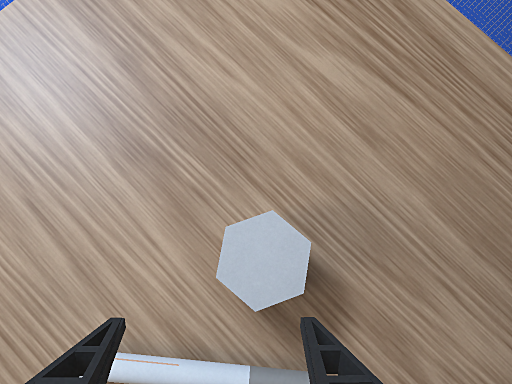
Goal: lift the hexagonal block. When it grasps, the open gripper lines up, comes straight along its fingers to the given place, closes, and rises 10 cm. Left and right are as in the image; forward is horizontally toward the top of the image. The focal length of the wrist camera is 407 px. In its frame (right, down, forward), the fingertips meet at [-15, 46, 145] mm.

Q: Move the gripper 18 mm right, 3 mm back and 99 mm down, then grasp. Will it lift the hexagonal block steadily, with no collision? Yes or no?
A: No

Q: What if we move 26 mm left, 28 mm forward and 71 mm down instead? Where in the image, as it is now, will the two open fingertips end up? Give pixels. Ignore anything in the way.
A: [117, 251] and [233, 251]

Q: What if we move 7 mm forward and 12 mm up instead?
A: [116, 305] and [304, 305]

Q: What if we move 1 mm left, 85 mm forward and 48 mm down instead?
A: [160, 136] and [281, 137]

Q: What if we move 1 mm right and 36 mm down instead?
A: [150, 312] and [290, 312]

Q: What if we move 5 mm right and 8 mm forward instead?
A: [142, 298] and [314, 298]

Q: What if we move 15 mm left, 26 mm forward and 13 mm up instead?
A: [73, 244] and [259, 245]

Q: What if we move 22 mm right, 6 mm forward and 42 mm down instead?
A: [199, 296] and [333, 296]

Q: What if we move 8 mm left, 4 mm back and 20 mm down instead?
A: [117, 327] and [273, 327]
